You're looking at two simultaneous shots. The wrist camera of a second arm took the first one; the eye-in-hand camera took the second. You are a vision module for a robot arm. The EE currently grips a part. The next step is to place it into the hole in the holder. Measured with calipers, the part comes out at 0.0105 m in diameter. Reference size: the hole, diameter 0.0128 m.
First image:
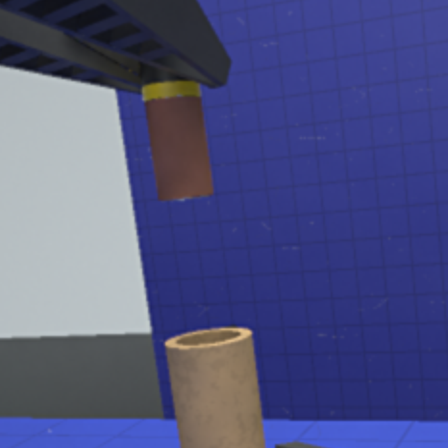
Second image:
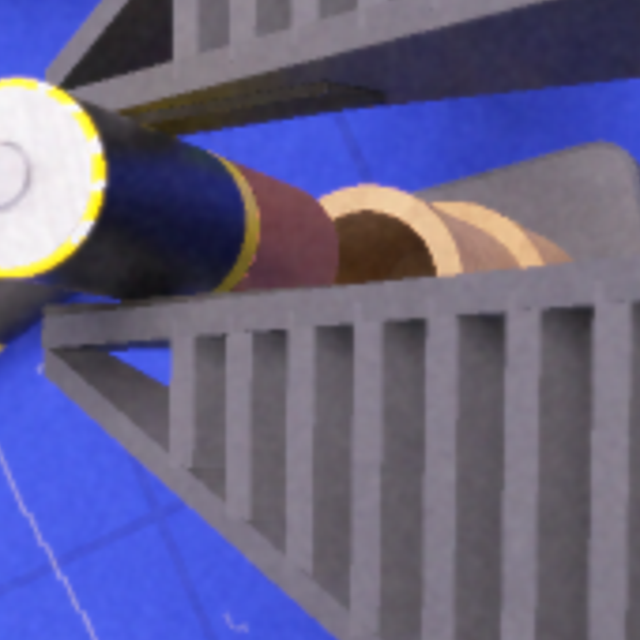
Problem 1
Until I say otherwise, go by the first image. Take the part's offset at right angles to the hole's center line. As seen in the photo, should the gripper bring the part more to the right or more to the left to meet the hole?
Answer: It should bring it more to the right.
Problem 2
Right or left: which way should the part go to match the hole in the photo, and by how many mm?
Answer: Right, 0.7 mm
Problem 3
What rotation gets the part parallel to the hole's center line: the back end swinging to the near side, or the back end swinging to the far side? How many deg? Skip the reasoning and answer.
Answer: 0 deg
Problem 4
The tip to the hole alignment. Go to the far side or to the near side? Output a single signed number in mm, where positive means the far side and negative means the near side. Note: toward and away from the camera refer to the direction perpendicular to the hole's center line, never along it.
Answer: 0.4
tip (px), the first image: (186, 198)
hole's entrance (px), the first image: (208, 337)
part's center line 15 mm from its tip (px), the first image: (175, 117)
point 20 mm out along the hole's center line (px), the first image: (194, 235)
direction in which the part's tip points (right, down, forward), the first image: [0.10, 0.98, 0.19]
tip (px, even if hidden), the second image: (270, 255)
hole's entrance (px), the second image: (363, 285)
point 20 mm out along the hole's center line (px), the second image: (290, 264)
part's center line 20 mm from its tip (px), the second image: (171, 226)
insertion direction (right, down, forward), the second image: [0.35, -0.03, 0.94]
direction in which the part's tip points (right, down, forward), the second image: [0.35, -0.04, 0.94]
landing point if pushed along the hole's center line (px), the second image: (372, 285)
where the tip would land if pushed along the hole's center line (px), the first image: (205, 338)
